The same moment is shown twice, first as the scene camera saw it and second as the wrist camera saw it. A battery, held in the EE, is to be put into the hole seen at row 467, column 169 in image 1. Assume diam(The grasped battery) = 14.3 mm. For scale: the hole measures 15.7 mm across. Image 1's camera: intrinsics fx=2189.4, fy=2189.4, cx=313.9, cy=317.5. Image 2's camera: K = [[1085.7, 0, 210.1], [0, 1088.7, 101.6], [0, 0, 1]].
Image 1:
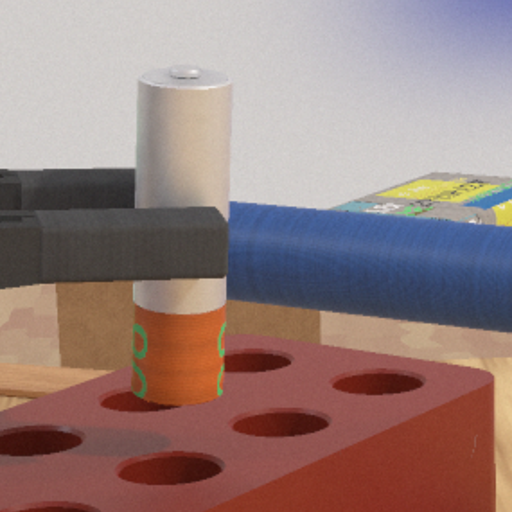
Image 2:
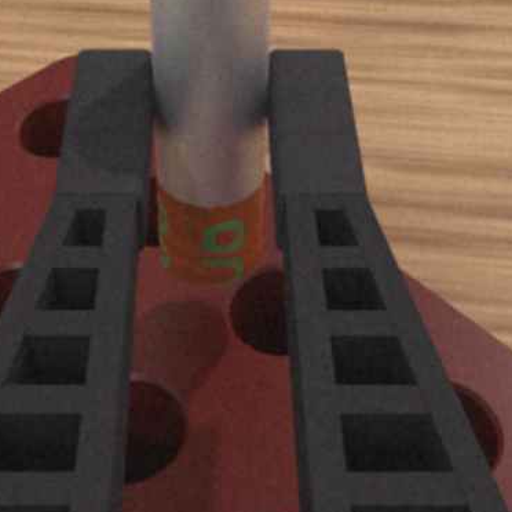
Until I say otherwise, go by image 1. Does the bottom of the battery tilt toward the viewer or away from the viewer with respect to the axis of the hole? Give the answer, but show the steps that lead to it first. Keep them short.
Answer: If it were straight, the battery would be seen about 74° from end-on
It's seen about 70° from end-on
Its top leans 74 - 70 = 4° toward the viewer, so its bottom points away from the viewer
So: Away
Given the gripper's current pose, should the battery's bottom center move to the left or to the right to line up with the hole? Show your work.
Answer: Bottom at [177, 391], hole at [169, 467]
Gap along the axis ≈ 9.3 mm
Pushed straight in, it lands at [179, 448]
Its miss has a component of 10.7 px to the right
Scale that way ≈ 6.47 px/mm
Offset = 10.7 / 6.47 = 1.7 mm
So: Left
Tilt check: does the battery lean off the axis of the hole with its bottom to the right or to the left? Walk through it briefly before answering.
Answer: Bottom at [177, 391]
50 mm back along its center line: [185, 76]
If it were straight, that would be at [162, 72]
The difference has a component of 22.3 px to the right
At about 6.68 px/mm, that's 22.3 / 6.68 = 3.3 mm
Its top leans asin(3.3 / 50) = 4° that way, so its bottom points to the left
So: Left
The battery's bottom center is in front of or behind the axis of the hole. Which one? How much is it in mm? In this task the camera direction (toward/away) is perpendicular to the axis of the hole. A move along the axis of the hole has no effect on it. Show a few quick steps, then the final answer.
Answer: Image 1: bottom at [177, 391], hole at [169, 467]
Image 2: bottom at [210, 250], hole at [282, 307]
Let g be the gap along the axis, d the offset away from image 1's camera, and s the offset to the right in image 1
s ≈ 1.7 mm
In image 1 it looks 11.9 mm out along the axis: 0.95 g + 0.3 d = 11.9
In image 2 it looks -9.6 mm across the axis (right is positive): -0.98 d + 0.17 s = -9.6
Solving: g = 9.3 mm, d = 10.1 mm
So: Behind, 10.1 mm
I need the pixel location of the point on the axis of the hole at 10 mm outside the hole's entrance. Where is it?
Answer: [167, 404]
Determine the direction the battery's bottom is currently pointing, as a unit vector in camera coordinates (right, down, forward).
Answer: [-0.04, 0.95, 0.31]
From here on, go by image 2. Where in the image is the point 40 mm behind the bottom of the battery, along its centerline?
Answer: [210, 9]
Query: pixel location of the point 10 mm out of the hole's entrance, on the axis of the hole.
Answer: [279, 261]
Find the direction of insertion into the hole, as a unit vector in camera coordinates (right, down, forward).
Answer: [0.09, 0.76, 0.64]
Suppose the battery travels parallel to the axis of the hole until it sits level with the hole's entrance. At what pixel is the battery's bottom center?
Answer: [216, 293]
